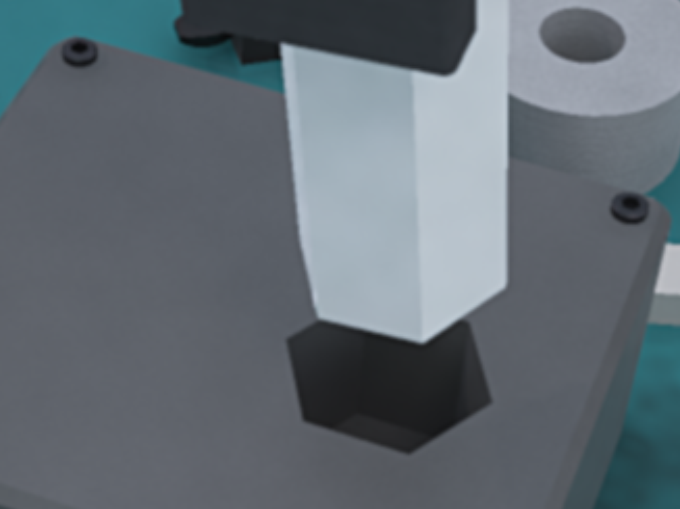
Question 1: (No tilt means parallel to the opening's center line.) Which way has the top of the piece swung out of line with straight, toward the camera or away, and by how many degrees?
Toward the camera, 1.9°
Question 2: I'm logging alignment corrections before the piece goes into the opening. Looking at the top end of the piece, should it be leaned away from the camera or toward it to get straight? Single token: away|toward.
away
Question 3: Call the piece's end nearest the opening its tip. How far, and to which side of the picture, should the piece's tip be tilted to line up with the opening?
6.0° to the left
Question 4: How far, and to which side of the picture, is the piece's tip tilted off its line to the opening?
6.0° to the right
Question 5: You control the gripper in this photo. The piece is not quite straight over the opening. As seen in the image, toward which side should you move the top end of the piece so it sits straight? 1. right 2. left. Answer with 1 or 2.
1
